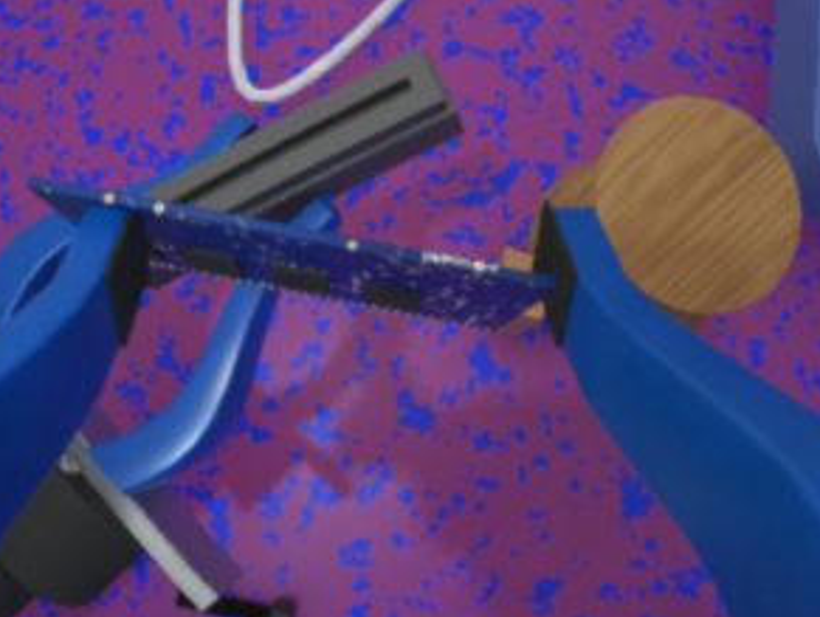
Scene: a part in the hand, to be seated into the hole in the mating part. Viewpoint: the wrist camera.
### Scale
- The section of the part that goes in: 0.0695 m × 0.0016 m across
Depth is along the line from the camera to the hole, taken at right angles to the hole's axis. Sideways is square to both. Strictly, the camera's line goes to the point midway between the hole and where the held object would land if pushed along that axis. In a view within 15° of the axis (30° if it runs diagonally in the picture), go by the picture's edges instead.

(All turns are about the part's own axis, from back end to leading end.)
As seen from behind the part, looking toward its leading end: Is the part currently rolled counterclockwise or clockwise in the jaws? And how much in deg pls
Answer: 11° clockwise
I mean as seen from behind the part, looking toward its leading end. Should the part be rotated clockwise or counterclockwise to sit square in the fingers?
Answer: Counterclockwise
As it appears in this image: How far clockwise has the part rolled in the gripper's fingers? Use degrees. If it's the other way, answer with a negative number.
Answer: 11
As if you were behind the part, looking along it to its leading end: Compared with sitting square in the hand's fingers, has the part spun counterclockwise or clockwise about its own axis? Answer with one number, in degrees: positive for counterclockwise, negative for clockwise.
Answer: -11
